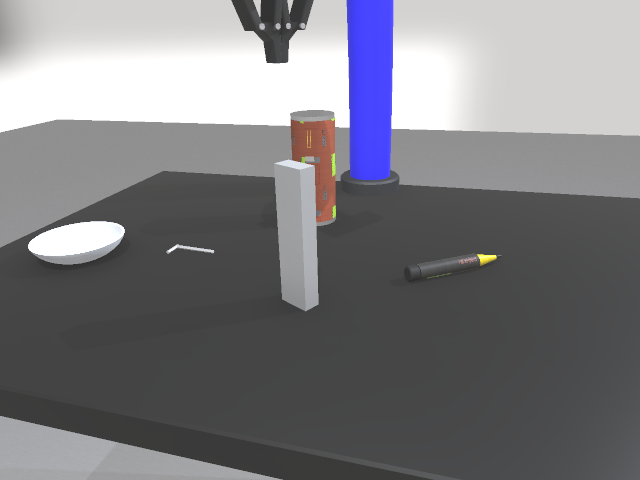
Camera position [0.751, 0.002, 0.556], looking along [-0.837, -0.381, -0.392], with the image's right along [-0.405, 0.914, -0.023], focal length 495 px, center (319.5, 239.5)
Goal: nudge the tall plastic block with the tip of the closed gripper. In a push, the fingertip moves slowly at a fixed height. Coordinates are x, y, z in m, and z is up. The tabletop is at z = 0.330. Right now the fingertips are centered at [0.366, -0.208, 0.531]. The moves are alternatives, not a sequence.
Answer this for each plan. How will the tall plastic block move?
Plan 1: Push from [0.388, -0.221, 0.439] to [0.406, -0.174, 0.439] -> It starts to tip over.
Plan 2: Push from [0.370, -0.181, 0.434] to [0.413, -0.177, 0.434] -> It starts to tip over.
